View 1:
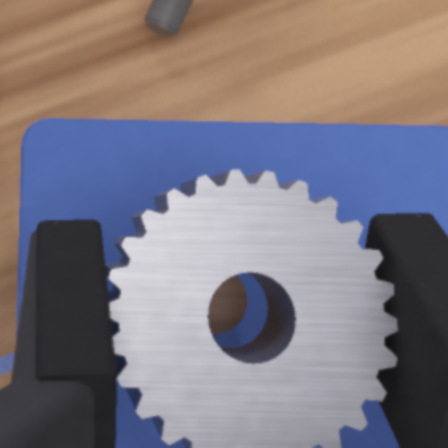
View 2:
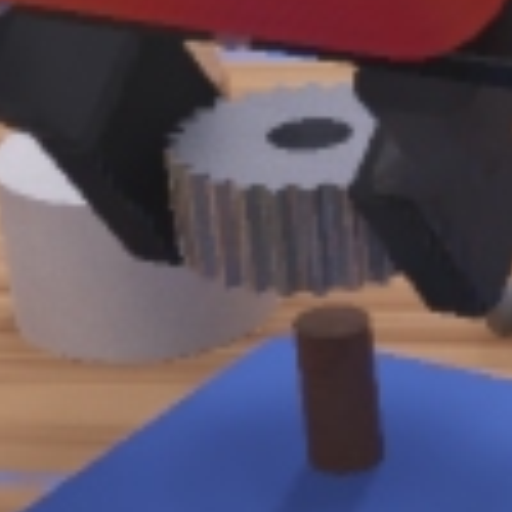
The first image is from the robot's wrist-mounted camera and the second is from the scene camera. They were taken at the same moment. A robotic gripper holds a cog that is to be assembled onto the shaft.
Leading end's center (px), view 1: [228, 306]
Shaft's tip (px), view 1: [214, 299]
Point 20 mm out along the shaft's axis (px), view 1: [241, 311]
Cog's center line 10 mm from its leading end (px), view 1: [243, 313]
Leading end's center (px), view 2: [321, 237]
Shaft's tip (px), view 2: [332, 321]
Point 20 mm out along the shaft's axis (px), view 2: [317, 184]
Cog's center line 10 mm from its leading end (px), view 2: [313, 167]
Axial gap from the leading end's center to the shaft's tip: 12.3 mm
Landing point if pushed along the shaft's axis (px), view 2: [330, 321]
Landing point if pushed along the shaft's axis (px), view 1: [212, 299]
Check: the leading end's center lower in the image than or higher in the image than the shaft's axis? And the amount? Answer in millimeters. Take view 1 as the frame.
0.1 mm lower
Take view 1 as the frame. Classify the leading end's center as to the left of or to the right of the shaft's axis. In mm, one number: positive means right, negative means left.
-0.3
